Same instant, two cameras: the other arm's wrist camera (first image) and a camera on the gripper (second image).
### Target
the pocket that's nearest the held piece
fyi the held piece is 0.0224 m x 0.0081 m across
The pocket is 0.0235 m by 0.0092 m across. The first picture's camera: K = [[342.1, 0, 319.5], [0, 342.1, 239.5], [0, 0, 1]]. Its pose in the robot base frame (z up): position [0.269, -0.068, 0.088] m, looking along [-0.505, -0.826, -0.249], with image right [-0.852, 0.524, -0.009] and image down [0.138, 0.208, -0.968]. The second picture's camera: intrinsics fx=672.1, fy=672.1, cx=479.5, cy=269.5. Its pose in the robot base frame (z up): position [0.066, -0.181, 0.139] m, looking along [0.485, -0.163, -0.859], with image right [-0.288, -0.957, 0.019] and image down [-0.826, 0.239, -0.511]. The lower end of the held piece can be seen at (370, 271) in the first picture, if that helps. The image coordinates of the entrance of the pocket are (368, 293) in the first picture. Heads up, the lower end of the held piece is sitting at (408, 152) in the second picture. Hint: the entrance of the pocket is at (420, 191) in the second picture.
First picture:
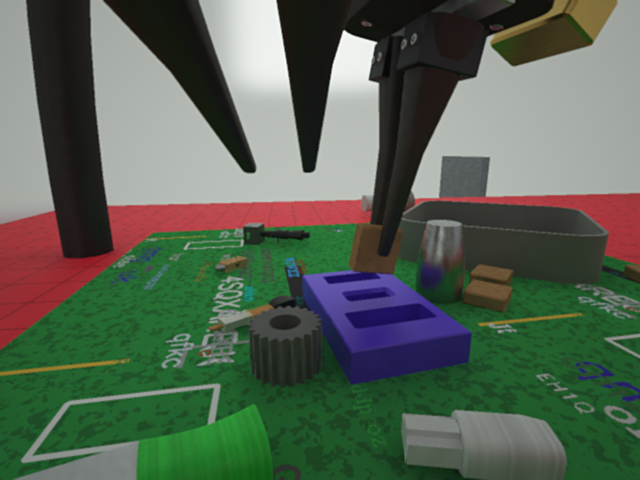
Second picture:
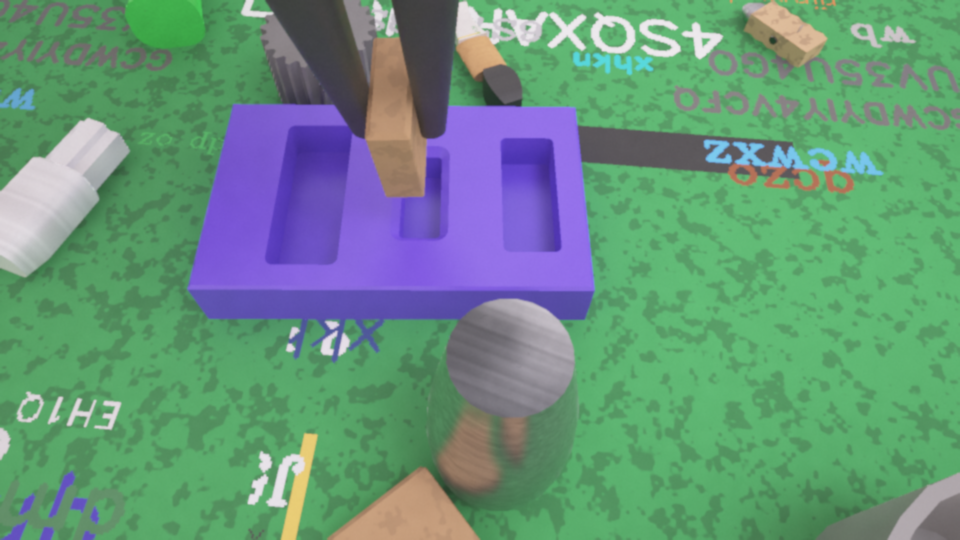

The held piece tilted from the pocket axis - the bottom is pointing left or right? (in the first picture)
left

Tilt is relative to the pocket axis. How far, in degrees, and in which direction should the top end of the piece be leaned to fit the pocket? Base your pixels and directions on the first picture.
10.0° to the left

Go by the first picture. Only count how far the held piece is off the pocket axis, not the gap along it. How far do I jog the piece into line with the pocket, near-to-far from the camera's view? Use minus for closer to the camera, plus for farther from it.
+2 mm

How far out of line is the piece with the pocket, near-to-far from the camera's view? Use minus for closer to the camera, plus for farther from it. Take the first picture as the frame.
-2 mm

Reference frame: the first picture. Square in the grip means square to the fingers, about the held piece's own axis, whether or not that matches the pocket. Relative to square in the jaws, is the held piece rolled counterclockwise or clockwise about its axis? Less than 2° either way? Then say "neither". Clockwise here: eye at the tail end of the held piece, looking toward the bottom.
neither

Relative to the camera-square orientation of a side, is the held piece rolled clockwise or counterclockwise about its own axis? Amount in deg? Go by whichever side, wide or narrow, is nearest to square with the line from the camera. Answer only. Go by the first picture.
counterclockwise, 26.2°

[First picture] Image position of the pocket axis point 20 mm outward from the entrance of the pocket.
(369, 257)

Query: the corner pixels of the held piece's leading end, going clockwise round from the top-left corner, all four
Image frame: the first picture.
(349, 267), (386, 269), (392, 274), (353, 272)

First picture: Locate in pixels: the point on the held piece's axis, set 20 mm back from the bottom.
(378, 233)

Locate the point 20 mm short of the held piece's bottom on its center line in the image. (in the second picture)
(393, 96)

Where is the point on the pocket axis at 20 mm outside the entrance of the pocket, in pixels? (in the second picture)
(415, 131)

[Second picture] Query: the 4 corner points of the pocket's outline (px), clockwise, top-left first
(403, 151), (441, 152), (439, 233), (398, 233)

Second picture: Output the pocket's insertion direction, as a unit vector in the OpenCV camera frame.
[-0.02, 0.51, 0.86]

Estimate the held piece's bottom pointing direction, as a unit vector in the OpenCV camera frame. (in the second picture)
[0.04, 0.36, 0.93]

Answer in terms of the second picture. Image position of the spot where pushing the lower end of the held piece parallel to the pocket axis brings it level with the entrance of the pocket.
(412, 191)

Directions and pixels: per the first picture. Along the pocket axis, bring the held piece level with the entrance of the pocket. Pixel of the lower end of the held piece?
(370, 295)
